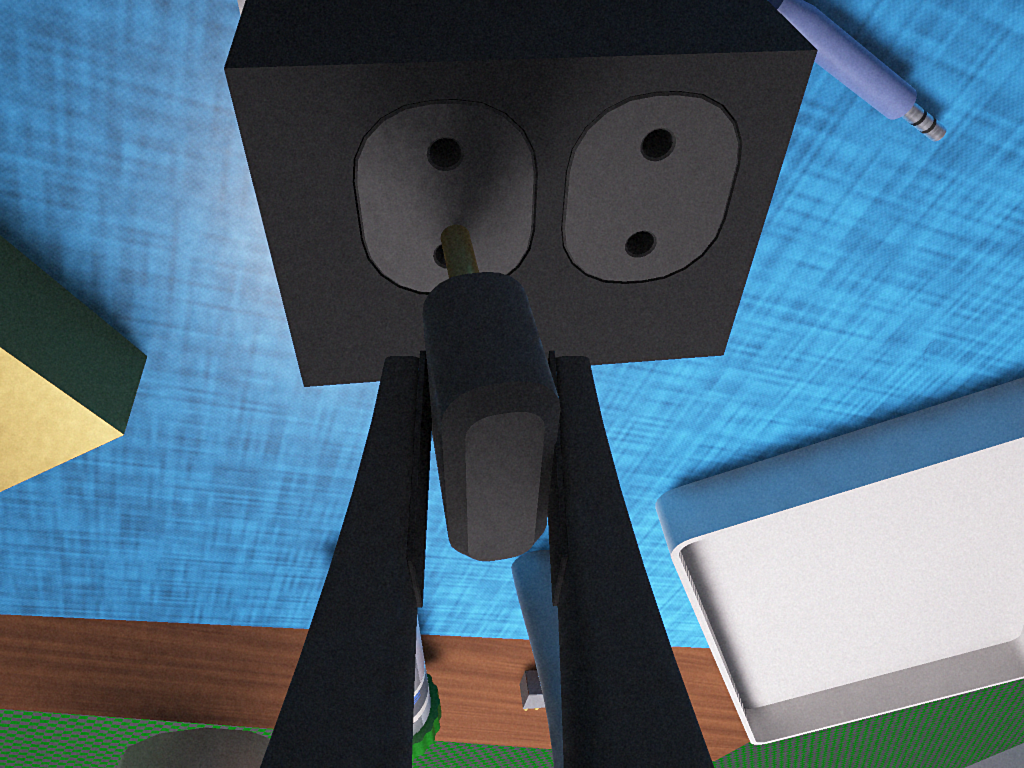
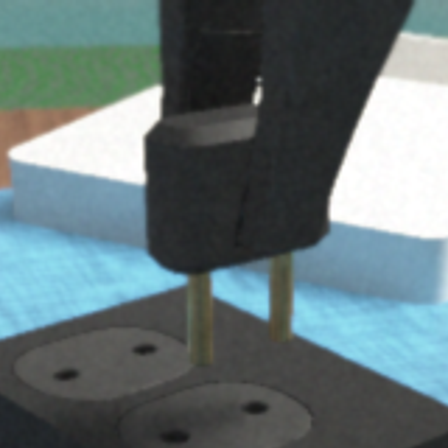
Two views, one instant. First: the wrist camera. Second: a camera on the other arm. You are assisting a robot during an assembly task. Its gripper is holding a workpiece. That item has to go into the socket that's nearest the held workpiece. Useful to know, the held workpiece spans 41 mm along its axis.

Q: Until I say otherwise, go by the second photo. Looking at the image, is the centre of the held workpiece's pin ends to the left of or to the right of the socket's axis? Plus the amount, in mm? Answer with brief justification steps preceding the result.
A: Leading end at [241, 351], socket at [215, 421]
Gap along the axis ≈ 11.8 mm
Pushed straight in, it lands at [241, 411]
Its miss has a component of 25.7 px right
Scale that way ≈ 5.45 px/mm
Offset = 25.7 / 5.45 = 4.7 mm
So: Right, 4.7 mm

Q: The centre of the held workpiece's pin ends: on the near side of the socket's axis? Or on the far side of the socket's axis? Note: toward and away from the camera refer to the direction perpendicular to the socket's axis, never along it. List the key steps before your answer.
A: The second photo: leading end at [241, 351], socket at [215, 421]
The first photo: leading end at [456, 283], socket at [447, 207]
Let g be the gap along the axis, d the offset away from the second photo's camera, and s the offset to the right in the second photo
s ≈ 4.7 mm
In the second photo it looks 12.5 mm out along the axis: 0.9 g + 0.45 d = 12.5
In the first photo it looks -0.2 mm across the axis (right is positive): 0.71 d - 0.7 s = -0.2
Solving: g = 11.7 mm, d = 4.4 mm
So: Far side

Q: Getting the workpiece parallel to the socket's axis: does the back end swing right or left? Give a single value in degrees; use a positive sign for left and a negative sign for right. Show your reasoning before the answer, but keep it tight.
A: Leading end at [241, 351]
30 mm back along its center line: [241, 179]
If it were straight, that would be at [243, 182]
The difference has a component of 2.4 px left
At about 5.96 px/mm, that's 2.4 / 5.96 = 0.4 mm
Its back end leans asin(0.4 / 30) = 1° that way, so its leading end points right
So: -1

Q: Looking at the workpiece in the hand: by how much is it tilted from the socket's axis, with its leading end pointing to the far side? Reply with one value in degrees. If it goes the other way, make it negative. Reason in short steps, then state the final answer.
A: Leading end at [241, 351]
30 mm back along its center line: [241, 179]
If it were straight, that would be at [243, 182]
The difference has a component of 4.0 px to the far side
At about 1.86 px/mm, that's 4.0 / 1.86 = 2.2 mm
Its back end leans asin(2.2 / 30) = 4° that way, so its leading end points to the near side
So: -4
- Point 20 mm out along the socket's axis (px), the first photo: [457, 283]
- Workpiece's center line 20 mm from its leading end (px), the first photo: [476, 375]
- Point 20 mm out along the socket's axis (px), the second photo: [215, 317]
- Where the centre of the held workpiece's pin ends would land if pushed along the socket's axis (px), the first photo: [450, 240]
